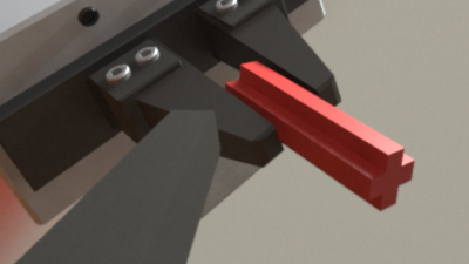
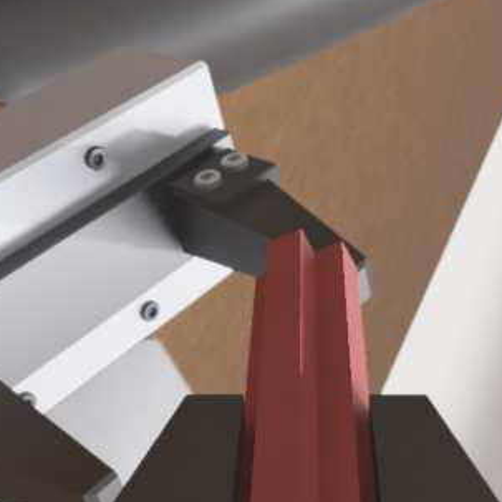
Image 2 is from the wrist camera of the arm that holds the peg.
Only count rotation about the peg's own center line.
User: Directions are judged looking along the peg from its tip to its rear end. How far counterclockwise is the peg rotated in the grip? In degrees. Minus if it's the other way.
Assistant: -26.0
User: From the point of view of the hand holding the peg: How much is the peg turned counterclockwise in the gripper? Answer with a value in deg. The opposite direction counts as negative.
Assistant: +26.0
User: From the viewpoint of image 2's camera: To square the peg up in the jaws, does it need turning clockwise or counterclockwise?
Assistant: Clockwise
